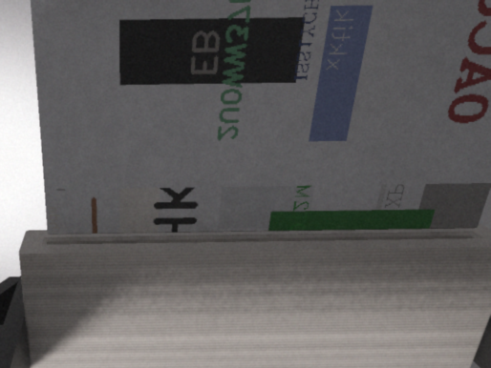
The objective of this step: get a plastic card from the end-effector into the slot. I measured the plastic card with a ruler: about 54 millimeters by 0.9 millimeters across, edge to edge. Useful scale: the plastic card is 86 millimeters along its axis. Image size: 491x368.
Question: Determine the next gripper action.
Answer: It's lined up and straight, so push it straight in.
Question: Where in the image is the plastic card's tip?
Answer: (261, 230)
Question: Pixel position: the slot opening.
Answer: (260, 237)
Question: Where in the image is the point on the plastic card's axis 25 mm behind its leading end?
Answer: (290, 8)
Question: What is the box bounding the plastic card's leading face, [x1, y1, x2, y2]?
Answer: [58, 226, 465, 234]
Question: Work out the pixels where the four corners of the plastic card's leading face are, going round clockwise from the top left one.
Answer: (58, 232), (461, 226), (465, 229), (58, 234)
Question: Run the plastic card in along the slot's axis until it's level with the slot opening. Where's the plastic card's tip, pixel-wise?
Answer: (260, 237)
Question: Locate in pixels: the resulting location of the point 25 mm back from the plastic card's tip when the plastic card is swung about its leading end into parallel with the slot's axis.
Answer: (290, 8)
